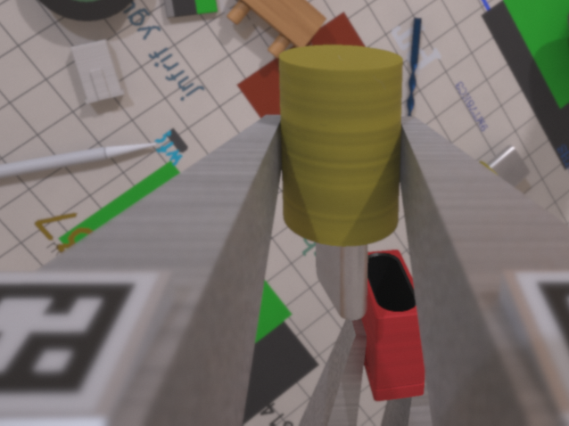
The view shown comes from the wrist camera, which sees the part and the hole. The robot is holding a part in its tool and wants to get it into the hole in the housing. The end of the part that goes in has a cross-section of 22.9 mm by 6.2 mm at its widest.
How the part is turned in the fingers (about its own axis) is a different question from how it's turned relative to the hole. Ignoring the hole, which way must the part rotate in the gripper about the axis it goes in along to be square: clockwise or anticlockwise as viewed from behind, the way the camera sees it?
clockwise
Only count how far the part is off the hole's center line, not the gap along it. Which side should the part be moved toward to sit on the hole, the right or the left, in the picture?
right
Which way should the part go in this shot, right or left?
It should go right.
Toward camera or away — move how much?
18 mm away from the camera.
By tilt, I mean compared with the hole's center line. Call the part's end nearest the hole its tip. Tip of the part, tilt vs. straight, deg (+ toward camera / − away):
3°
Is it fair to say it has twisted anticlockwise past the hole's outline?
Yes
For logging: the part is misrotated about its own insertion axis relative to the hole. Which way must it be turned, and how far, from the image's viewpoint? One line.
clockwise 10 degrees
